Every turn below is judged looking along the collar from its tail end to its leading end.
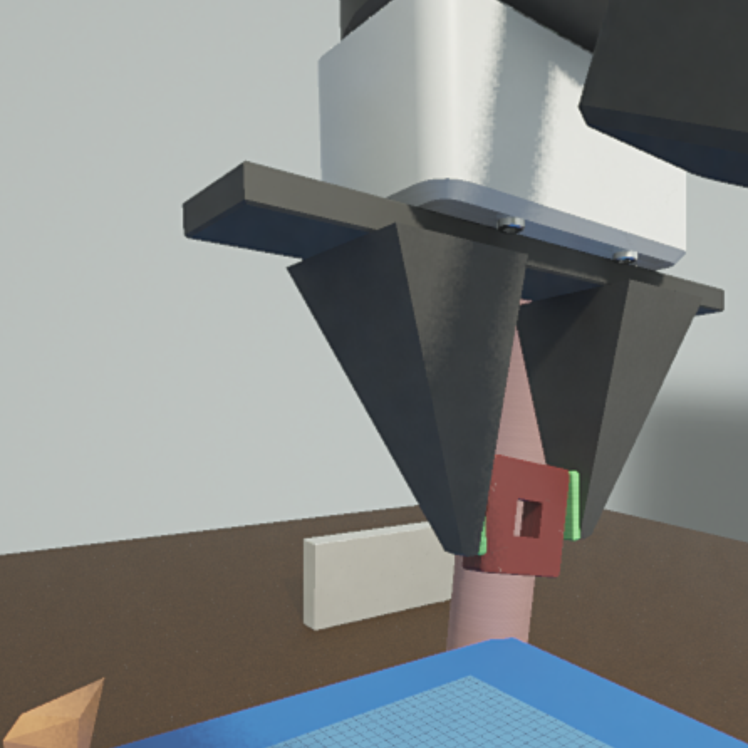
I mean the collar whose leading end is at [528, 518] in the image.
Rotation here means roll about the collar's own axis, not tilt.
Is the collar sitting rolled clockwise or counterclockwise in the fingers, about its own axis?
Counterclockwise
